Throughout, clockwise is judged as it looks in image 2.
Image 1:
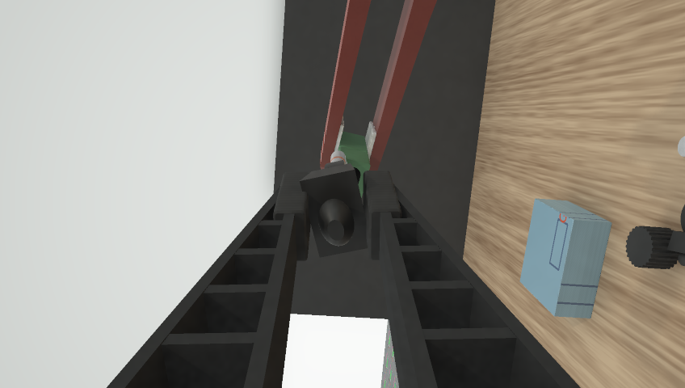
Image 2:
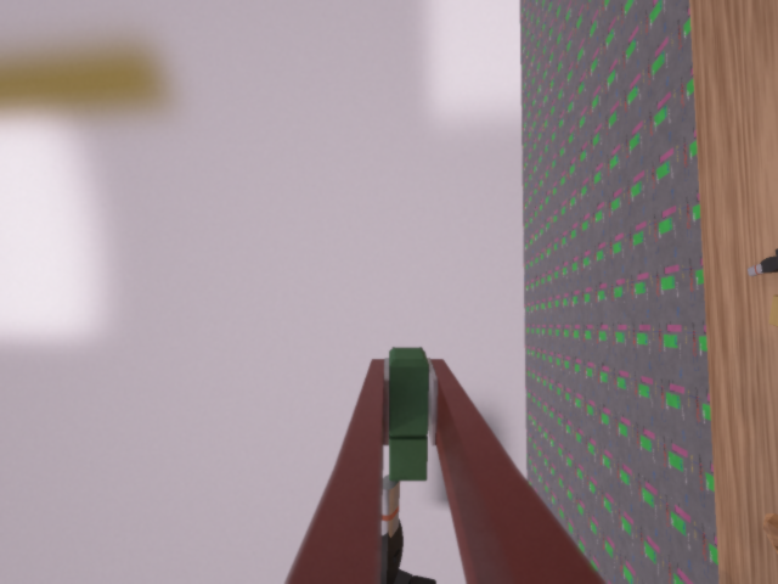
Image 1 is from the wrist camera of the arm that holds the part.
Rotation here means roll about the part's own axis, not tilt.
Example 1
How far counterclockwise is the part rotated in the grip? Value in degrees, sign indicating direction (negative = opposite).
-12
